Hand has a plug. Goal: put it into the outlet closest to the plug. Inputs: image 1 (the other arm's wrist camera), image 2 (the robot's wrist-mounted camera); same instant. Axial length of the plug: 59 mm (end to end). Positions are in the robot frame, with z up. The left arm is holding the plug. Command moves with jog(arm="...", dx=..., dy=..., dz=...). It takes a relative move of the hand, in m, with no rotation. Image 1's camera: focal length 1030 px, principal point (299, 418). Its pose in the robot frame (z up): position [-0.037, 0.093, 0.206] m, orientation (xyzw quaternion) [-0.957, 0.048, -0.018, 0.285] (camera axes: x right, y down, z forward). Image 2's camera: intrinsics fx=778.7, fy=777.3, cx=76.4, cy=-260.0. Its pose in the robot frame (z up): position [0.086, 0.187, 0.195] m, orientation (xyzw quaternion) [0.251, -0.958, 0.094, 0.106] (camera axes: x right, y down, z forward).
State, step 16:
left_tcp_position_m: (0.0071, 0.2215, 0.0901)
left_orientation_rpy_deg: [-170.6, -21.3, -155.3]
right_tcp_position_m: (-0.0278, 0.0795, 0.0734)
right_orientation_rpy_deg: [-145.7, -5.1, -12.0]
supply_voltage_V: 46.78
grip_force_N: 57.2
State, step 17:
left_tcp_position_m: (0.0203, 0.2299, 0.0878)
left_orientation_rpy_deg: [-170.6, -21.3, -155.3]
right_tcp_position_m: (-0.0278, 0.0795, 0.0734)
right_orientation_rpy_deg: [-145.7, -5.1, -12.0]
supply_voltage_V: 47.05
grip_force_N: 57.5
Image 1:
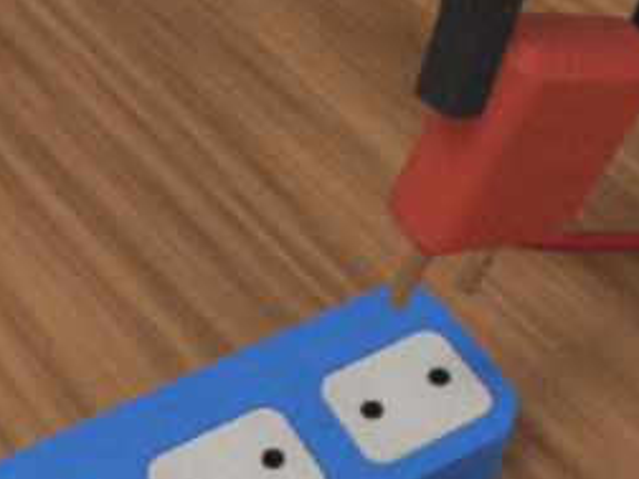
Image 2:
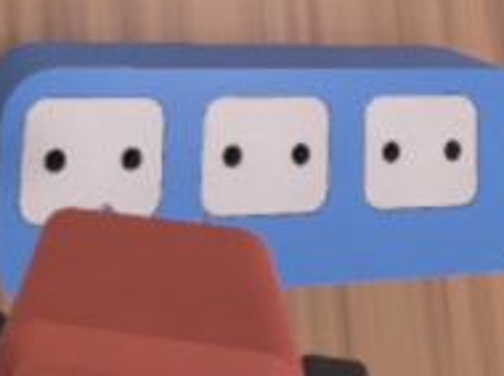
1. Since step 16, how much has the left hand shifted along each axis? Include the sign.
(0.0132, 0.0084, -0.0023)
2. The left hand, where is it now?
(0.0203, 0.2299, 0.0878)
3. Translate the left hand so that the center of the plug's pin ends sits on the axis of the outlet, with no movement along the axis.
jog(arm="left", dx=-0.0007, dy=0.0036, dz=0.0000)
